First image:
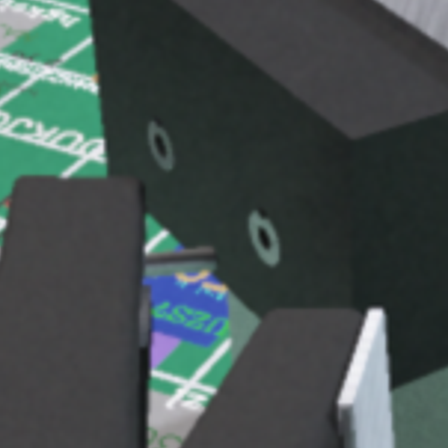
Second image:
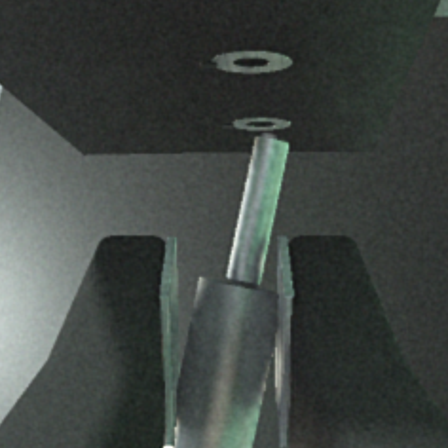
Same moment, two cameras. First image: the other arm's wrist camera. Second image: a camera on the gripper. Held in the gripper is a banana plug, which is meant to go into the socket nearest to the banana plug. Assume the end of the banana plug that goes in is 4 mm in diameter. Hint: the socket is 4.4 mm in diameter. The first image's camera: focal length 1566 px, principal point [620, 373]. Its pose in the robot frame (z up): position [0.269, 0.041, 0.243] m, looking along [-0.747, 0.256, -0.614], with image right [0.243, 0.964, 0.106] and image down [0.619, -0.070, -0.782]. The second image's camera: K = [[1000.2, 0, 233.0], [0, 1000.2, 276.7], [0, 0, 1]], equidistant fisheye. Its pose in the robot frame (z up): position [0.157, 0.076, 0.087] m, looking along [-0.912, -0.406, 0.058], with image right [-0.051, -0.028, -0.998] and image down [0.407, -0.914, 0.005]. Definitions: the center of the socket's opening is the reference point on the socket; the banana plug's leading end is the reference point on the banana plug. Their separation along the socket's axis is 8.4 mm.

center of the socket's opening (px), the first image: [264, 238]
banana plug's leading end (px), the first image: [213, 258]
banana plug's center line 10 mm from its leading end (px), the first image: [157, 264]
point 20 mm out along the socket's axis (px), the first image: [156, 274]
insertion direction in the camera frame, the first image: [0.75, -0.34, 0.57]
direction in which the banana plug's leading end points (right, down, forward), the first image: [0.75, -0.13, 0.64]
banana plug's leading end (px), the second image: [273, 135]
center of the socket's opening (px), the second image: [251, 62]
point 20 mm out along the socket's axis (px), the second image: [252, 232]
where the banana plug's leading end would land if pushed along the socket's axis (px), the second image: [272, 66]
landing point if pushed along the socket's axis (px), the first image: [258, 244]

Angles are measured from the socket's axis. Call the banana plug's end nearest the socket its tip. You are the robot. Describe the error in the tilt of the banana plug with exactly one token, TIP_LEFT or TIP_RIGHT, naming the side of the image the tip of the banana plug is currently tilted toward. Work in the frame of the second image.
TIP_RIGHT

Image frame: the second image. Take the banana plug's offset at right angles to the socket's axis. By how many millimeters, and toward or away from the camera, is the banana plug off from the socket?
2.2 mm away from the camera.

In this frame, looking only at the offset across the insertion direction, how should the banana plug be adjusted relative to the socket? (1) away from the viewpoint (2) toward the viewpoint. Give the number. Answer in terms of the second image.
2

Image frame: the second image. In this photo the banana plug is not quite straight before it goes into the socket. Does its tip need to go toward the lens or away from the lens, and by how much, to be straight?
Away from the lens, 5°

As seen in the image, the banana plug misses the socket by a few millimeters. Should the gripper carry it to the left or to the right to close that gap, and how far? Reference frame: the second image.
To the left, 2.5 mm

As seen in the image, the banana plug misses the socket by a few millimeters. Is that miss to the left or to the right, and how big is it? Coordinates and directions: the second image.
To the right, 2.5 mm

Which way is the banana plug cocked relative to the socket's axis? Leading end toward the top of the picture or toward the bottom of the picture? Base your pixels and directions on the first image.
down

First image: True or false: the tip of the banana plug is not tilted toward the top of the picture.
True

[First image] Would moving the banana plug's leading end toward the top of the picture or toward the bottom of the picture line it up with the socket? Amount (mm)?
up, 0.6 mm

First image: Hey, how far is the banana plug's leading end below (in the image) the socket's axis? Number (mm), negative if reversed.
0.6
